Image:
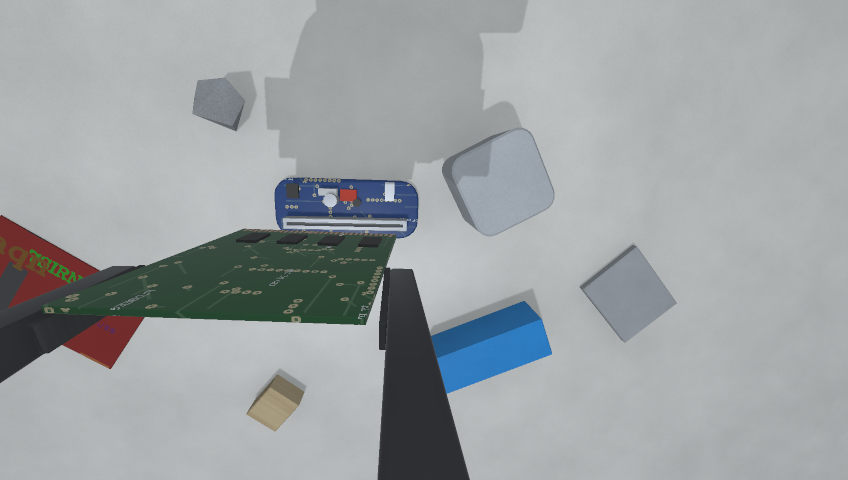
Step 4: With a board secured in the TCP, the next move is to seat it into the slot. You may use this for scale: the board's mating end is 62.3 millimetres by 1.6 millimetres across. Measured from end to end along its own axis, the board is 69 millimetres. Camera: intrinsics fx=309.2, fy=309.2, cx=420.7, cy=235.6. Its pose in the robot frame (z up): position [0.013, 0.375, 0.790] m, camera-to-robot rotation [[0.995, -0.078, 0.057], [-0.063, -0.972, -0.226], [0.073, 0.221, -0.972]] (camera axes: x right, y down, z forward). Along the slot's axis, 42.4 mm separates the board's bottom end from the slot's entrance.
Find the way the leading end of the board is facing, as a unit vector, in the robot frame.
[0.08, 0.01, -1.00]
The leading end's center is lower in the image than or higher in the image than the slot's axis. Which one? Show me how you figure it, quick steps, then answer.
Leading end at (320, 233), slot at (345, 224)
Gap along the axis ≈ 42.4 mm
Pushed straight in, it lands at (339, 216)
Its miss has a component of 8.3 px toward the top of the picture
Scale that way ≈ 1.81 px/mm
Offset = 8.3 / 1.81 = 4.6 mm
=> higher
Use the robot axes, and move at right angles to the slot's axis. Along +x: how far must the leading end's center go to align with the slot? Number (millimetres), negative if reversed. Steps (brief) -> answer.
Move right ≈ 3.2 mm, along [1.00, -0.06, 0.00]
Move toward the bottom of the picture ≈ 4.6 mm, along [-0.06, -1.00, 0.00]
x: 3.2 × 1.0 + 4.6 × -0.06 = 2.9 mm
=> 2.9
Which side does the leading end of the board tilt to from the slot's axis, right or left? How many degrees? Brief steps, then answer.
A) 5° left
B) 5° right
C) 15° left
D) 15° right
Leading end at (320, 233)
50 mm back along its center line: (255, 278)
If it were straight, that would be at (271, 275)
The difference has a component of 16.8 px left
At about 4.11 px/mm, that's 16.8 / 4.11 = 4.1 mm
Its rear end leans asin(4.1 / 50) = 5° that way, so its leading end points right
=> B
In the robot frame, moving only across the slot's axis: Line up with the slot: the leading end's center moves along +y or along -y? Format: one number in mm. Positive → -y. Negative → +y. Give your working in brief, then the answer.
Move right ≈ 3.2 mm, along [1.00, -0.06, 0.00]
Move toward the bottom of the picture ≈ 4.6 mm, along [-0.06, -1.00, 0.00]
y: 3.2 × -0.06 + 4.6 × -1.0 = -4.8 mm
=> 4.8
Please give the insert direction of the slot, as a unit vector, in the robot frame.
[0.00, 0.00, -1.00]
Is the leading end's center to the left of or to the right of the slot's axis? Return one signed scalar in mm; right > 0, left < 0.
-3.2
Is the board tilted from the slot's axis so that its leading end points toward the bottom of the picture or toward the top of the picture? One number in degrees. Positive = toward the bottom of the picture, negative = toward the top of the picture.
-1
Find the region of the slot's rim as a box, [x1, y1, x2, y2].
[288, 221, 401, 227]
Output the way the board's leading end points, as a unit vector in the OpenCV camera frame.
[0.01, -0.24, 0.97]
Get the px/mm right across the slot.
1.9
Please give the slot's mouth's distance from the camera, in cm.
17.4 cm
